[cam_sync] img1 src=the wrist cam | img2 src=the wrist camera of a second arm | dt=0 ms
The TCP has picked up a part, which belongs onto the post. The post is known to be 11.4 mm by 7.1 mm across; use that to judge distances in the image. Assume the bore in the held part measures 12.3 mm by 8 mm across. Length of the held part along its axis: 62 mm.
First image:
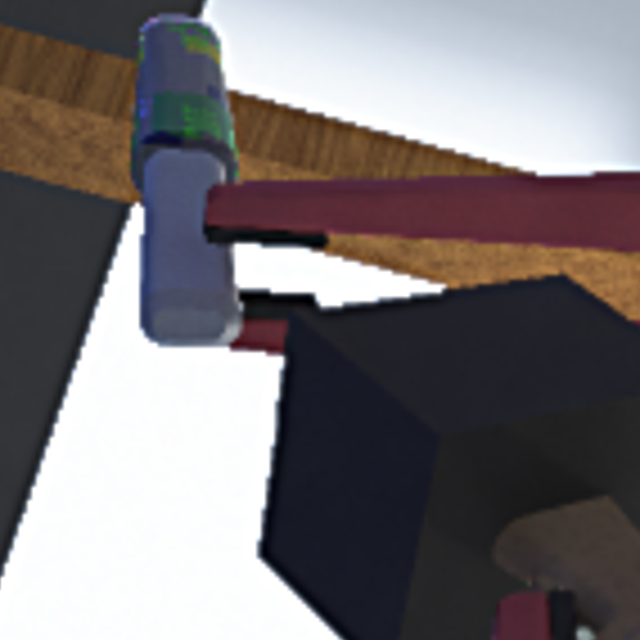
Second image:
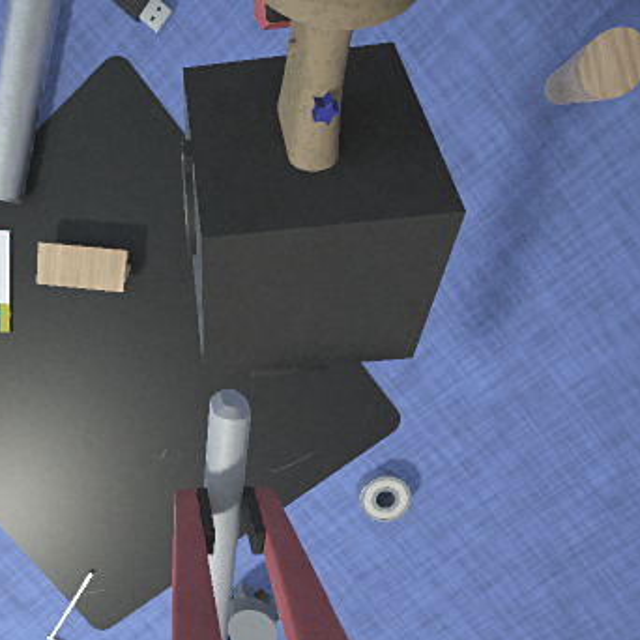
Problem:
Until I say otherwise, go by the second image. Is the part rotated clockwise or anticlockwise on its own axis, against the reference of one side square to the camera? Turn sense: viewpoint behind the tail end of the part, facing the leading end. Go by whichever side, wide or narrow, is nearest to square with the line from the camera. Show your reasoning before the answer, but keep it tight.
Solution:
Across its leading end, its midline runs from (244, 338) to (320, 331)
Square to the camera, that would run from (244, 331) to (320, 337)
So it's rolled about 13° anticlockwise
Answer: Anticlockwise
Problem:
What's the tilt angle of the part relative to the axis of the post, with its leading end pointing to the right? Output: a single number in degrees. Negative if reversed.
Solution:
1
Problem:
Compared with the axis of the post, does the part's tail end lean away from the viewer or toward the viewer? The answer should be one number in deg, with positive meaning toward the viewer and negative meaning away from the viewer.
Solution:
29
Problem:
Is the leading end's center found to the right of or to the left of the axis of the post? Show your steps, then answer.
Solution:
Leading end at (282, 334), post at (231, 397)
Gap along the axis ≈ 17.8 mm
Pushed straight on, it lands at (269, 436)
Its miss has a component of 42.1 px to the right
Scale that way ≈ 5.75 px/mm
Offset = 42.1 / 5.75 = 7.3 mm
Answer: Right
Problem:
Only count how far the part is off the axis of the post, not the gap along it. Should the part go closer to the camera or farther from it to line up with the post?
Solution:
Farther
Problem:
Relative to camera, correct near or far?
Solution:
Far
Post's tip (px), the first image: (190, 324)
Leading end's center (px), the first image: (346, 355)
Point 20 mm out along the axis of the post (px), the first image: (192, 395)
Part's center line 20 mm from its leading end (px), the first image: (463, 453)
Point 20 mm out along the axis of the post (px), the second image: (240, 291)
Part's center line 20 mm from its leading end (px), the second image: (294, 230)
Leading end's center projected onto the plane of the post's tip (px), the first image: (330, 296)
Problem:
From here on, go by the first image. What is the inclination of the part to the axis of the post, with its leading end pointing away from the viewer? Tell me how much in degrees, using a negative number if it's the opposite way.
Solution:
-14
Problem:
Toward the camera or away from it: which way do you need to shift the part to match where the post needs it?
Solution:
Away
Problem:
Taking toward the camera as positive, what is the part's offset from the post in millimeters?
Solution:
1.1 mm
